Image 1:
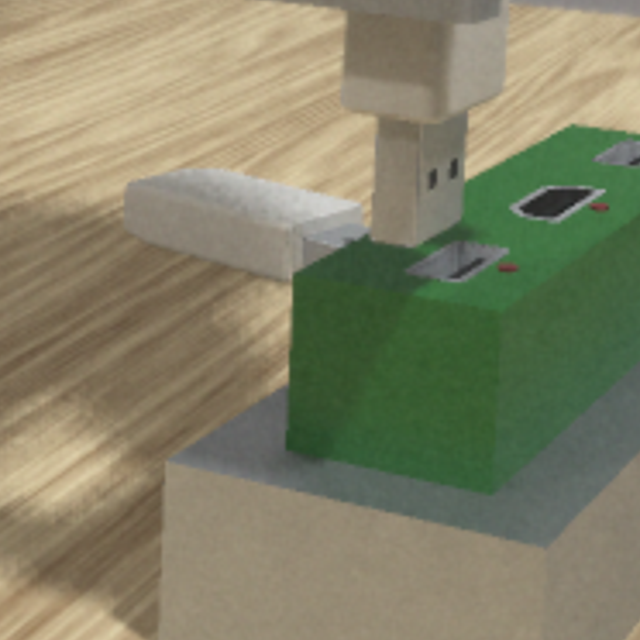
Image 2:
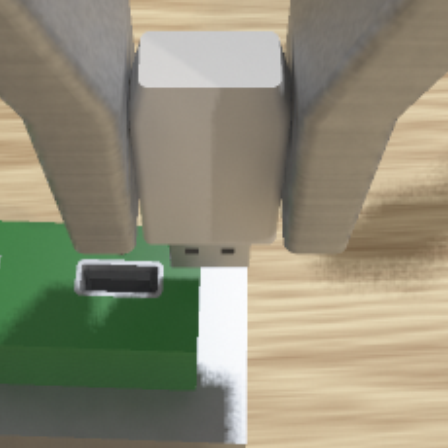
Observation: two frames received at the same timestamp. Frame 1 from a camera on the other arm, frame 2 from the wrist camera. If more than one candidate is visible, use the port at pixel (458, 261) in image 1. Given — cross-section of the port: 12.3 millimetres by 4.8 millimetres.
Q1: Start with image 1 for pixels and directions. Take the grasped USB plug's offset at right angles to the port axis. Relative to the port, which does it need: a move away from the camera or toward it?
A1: away
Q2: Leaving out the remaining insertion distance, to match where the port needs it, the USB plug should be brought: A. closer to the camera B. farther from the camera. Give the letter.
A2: B
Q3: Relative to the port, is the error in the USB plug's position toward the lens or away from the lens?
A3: Toward the lens
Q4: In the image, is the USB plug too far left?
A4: Yes
